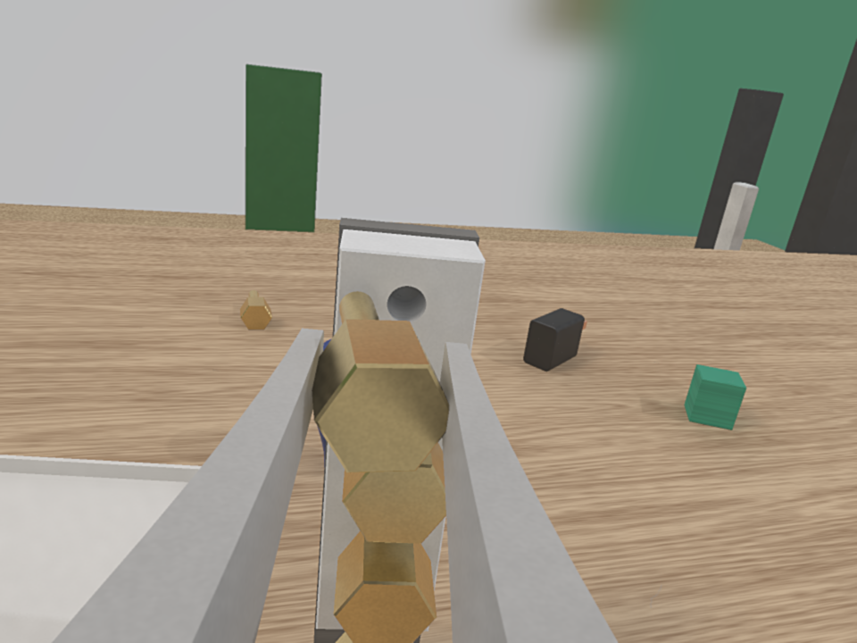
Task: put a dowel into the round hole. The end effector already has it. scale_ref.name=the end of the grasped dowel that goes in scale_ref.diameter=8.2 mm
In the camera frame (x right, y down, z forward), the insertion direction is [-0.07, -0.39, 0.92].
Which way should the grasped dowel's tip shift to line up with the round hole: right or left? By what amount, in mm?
11.9 mm right
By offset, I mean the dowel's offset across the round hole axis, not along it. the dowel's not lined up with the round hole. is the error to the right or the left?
to the left
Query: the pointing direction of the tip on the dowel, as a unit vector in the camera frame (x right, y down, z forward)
[-0.20, -0.39, 0.90]
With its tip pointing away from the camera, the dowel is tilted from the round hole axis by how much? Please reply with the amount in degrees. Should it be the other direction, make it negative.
-1
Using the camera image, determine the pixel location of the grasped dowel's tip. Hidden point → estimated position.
(356, 307)
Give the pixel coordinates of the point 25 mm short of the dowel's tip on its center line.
(369, 353)
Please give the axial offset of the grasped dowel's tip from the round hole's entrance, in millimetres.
3.2
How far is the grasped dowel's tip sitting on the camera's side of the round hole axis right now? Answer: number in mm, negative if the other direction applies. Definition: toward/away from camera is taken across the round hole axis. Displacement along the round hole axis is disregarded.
0.8
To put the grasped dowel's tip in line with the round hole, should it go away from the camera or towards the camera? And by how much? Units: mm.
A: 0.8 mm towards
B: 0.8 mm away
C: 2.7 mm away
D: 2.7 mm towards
B
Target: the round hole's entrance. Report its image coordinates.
(406, 304)
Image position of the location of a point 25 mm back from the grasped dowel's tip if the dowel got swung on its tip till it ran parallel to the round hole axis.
(352, 352)
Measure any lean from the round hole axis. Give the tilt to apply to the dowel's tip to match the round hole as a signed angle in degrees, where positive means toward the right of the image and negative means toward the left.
+7°
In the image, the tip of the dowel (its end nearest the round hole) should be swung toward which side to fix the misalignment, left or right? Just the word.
right
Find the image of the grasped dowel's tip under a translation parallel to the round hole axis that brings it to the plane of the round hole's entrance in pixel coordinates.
(357, 302)
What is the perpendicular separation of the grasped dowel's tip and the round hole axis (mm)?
11.9
